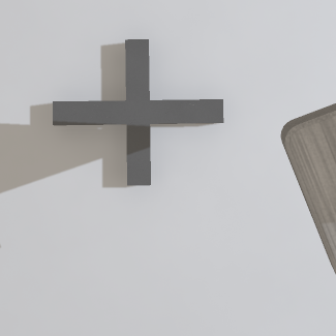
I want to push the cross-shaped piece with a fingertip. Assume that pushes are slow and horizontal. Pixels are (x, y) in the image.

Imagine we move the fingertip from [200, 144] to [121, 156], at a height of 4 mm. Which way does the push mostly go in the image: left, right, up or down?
left

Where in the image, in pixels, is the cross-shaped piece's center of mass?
[138, 112]

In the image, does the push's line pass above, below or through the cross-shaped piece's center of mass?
Below it

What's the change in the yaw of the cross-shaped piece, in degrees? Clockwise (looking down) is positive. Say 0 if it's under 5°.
25
